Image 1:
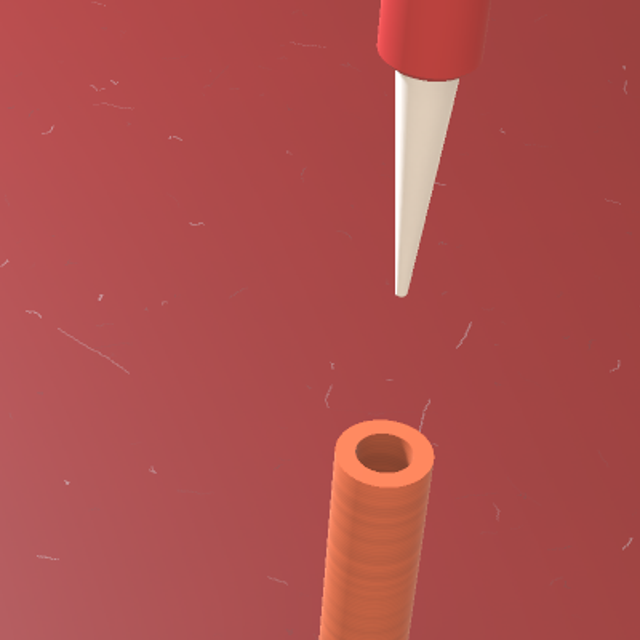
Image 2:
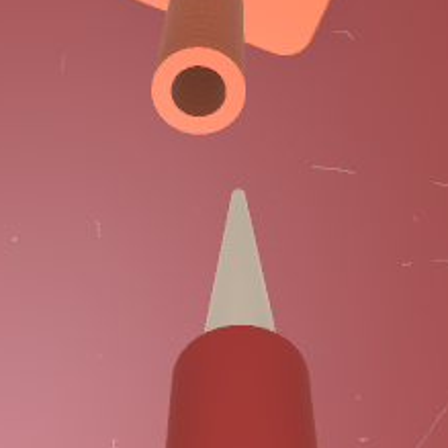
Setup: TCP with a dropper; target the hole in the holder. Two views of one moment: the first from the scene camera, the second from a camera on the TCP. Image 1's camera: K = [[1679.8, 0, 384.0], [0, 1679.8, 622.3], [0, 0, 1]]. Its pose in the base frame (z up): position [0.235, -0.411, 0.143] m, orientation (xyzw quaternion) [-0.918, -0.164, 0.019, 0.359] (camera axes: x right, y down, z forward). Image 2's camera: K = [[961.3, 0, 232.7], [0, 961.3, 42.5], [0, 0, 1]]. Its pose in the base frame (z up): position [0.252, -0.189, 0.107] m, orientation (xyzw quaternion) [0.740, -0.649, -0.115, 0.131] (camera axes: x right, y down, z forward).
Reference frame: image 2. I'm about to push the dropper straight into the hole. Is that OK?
Not yet. Move the dropper 7.3 mm to the left and 0.9 mm away from the viewer. Then guide it straight in.
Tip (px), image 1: [401, 292]
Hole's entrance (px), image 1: [384, 453]
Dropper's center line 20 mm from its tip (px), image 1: [414, 185]
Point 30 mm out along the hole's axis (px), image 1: [399, 319]
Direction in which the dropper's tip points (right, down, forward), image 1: [-0.09, 0.66, 0.74]
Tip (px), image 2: [238, 194]
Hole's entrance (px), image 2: [198, 91]
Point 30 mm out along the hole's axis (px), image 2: [192, 164]
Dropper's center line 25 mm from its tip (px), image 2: [239, 291]
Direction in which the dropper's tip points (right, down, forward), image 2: [0.00, -0.34, 0.94]
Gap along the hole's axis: 41.0 mm
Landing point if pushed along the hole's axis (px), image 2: [237, 88]
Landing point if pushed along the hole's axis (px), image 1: [380, 480]

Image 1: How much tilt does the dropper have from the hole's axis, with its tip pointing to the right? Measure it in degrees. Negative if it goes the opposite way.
-0.4
